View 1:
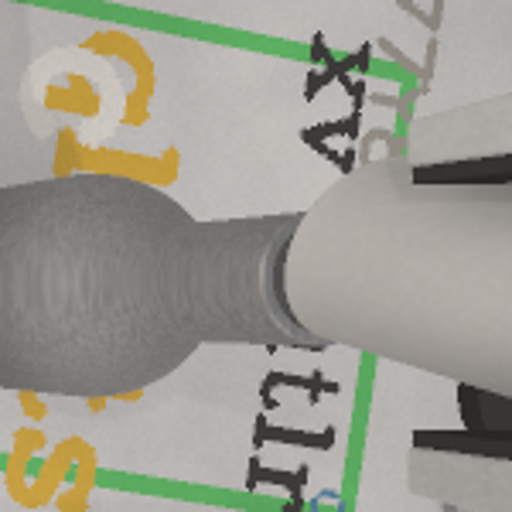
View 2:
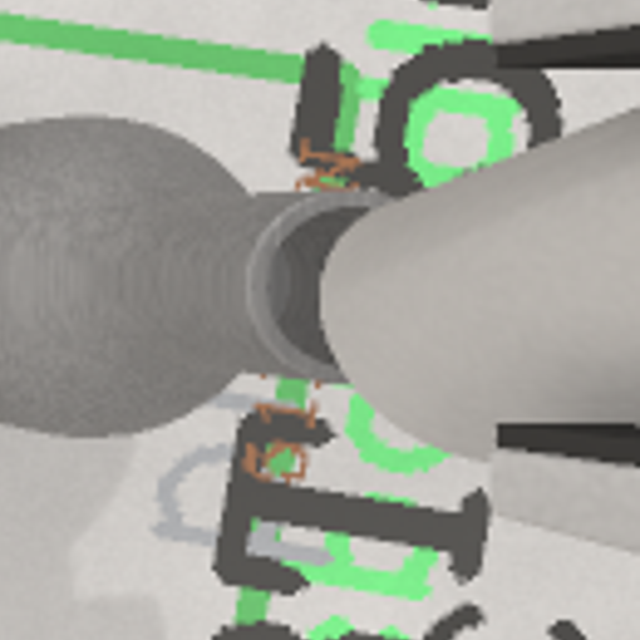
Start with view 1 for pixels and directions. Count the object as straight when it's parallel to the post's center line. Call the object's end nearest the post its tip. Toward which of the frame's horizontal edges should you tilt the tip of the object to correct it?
Toward the bottom edge
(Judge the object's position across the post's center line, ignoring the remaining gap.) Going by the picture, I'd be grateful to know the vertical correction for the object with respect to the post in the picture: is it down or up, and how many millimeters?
Down, 3 mm
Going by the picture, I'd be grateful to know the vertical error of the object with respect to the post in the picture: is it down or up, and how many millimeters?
Up, 3 mm
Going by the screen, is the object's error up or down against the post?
The error is up on the screen.
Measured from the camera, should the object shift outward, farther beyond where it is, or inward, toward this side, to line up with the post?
Outward
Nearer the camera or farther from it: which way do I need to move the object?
Farther from it.
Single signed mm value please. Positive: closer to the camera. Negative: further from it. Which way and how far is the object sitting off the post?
2
